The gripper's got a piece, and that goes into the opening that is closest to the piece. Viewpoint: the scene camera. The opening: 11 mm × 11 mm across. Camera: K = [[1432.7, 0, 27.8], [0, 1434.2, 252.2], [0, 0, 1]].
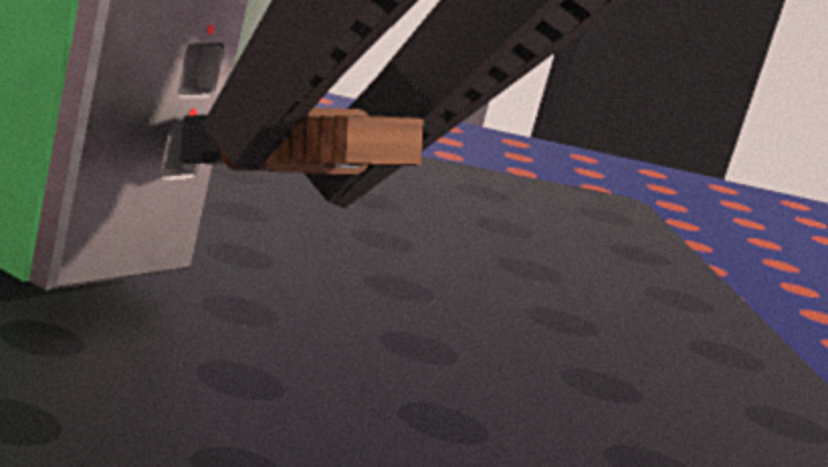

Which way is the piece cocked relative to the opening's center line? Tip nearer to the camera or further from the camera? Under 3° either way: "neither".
further
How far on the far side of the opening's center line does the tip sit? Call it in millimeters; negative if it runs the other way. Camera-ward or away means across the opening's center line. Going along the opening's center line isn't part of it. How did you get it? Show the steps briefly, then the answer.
Tip at [201, 139], opening at [183, 152]
Gap along the axis ≈ 3.9 mm
Pushed straight in, it lands at [188, 134]
Its miss has a component of 2.9 px nearer to the camera
Scale that way ≈ 2.96 px/mm
Offset = 2.9 / 2.96 = 1.0 mm
Answer: -1.0
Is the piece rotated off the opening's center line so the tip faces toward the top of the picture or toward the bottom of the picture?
down
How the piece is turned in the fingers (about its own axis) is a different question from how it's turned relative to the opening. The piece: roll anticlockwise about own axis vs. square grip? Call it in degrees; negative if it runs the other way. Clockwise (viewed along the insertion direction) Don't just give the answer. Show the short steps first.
Across its tip, its midline runs from [201, 162] to [202, 116]
Square in the fingers, that would run from [196, 161] to [207, 117]
So it's rolled about 14° anticlockwise
Answer: 14
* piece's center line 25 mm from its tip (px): [268, 140]
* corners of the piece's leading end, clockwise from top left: [182, 116], [222, 117], [220, 163], [181, 162]
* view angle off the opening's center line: 51°
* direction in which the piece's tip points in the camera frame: [-0.41, -0.07, 0.91]
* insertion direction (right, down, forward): [-0.64, -0.35, 0.68]
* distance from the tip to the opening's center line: 4.1 mm
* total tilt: 24°
